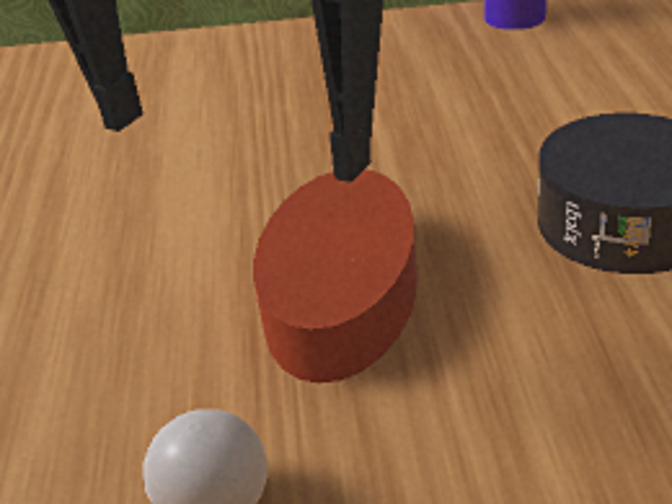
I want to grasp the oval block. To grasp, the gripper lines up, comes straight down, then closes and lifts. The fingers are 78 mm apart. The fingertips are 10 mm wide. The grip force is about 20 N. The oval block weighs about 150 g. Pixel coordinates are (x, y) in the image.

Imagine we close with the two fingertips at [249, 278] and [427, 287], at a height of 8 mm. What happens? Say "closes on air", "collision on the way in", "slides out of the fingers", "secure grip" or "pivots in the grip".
secure grip
